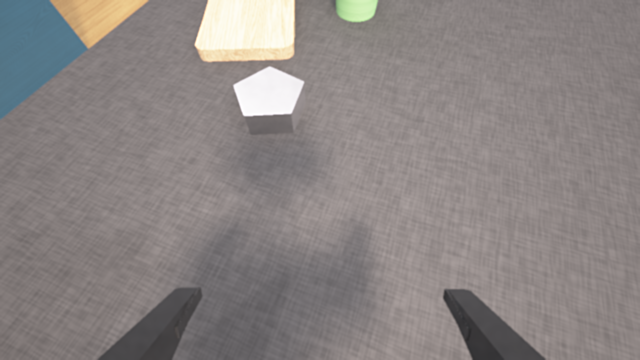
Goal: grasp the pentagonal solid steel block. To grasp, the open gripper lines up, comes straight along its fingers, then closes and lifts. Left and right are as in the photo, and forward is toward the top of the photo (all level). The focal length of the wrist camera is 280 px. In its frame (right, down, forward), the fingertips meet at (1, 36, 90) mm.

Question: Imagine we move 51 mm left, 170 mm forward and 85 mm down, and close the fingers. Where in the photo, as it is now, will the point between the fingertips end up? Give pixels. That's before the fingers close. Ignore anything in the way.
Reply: (263, 103)

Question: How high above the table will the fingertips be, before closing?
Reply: 13 mm

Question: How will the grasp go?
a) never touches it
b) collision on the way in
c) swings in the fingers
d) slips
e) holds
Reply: e

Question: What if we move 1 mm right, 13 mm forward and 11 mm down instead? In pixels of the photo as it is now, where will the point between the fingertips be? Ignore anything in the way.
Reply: (324, 259)

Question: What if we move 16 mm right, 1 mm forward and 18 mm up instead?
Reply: (380, 277)
